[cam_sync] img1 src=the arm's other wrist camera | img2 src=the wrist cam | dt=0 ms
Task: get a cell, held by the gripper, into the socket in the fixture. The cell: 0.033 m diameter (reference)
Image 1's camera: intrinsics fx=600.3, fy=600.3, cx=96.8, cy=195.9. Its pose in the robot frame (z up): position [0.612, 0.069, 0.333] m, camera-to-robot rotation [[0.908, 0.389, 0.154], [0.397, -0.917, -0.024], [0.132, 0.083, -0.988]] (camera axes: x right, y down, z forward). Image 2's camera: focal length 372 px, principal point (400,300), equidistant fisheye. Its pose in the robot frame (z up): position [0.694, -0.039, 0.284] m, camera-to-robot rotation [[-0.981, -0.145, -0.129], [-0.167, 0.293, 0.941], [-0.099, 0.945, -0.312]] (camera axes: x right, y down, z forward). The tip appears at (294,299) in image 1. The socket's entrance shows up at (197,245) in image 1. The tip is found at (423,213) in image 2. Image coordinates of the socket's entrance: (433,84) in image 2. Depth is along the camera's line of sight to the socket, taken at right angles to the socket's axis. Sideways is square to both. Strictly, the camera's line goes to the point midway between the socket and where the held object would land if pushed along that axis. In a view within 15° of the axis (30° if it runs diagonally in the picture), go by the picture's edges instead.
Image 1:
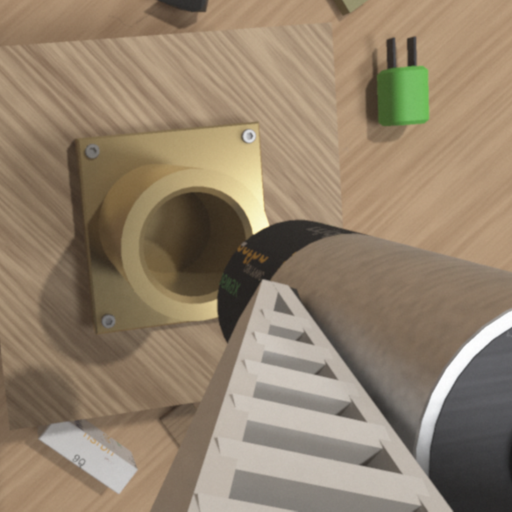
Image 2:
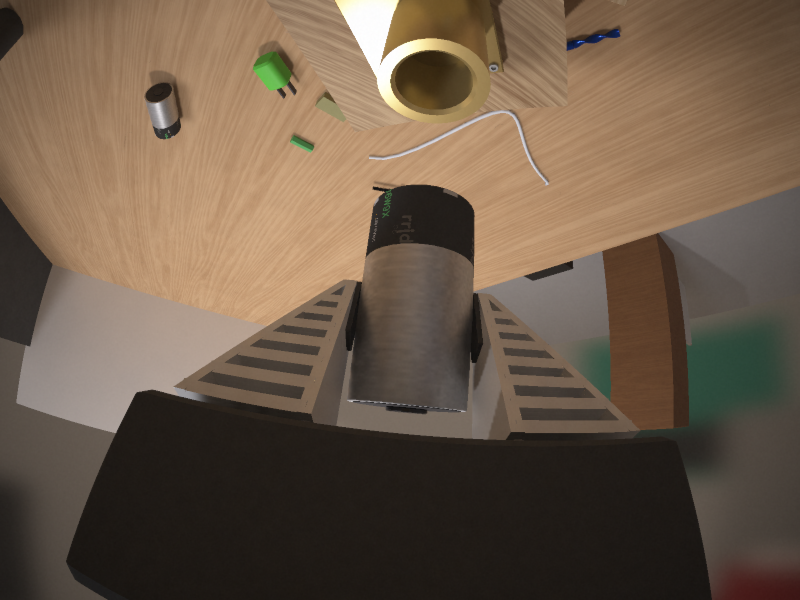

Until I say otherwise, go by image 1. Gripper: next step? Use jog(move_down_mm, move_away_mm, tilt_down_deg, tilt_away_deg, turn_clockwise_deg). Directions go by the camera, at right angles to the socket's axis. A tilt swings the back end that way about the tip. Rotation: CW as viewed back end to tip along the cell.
jog(0.0, 0.0, 0, 0, 0)
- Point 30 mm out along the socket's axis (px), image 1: (230,264)
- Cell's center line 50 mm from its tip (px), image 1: (481,405)
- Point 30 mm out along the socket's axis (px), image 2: (430,132)
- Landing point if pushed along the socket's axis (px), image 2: (433,84)
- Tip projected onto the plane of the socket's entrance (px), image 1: (197,245)
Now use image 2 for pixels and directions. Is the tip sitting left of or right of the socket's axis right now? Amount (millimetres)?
0 mm
